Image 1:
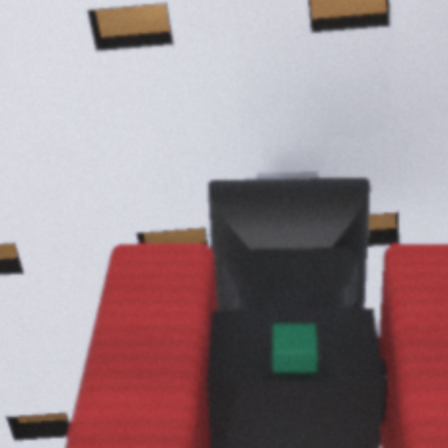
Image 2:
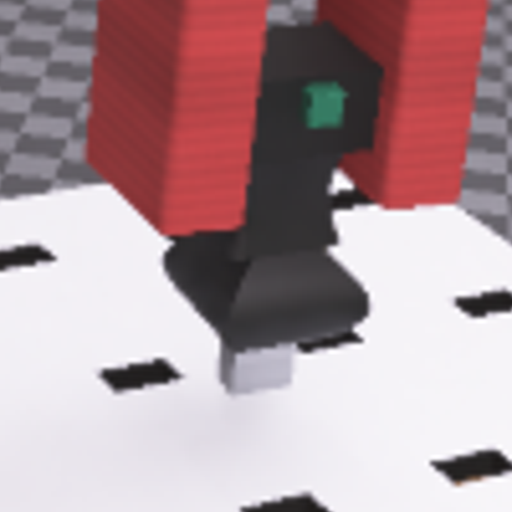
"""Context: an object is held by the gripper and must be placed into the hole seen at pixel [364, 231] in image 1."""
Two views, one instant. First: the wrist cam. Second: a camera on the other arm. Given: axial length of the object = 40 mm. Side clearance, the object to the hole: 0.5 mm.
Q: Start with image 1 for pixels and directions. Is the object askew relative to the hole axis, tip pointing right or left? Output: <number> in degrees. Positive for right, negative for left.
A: -0.9
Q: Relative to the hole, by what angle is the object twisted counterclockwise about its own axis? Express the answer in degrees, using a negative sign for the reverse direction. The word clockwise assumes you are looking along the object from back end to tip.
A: -5.1
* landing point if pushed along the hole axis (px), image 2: (251, 400)
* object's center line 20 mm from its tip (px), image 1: (290, 288)
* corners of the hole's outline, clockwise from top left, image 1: (329, 218), (397, 213), (398, 243), (331, 248)
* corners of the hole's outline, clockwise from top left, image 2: (96, 372), (163, 358), (184, 378), (117, 392)
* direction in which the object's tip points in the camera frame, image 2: [-0.10, 0.90, 0.43]
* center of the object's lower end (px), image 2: (253, 383)
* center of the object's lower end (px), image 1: (287, 184)
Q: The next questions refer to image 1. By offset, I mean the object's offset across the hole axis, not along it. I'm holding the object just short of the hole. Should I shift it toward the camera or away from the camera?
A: I should shift it away from the camera.
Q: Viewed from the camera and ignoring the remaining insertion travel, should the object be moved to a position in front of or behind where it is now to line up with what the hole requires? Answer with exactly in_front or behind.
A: behind
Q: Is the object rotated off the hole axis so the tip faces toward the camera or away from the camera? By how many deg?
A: 1.1° away
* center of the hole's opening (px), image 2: (140, 375)
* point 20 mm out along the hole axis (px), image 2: (156, 214)
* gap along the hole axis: 2.1 mm
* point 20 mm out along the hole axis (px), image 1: (375, 339)
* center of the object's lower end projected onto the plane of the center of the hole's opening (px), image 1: (287, 174)
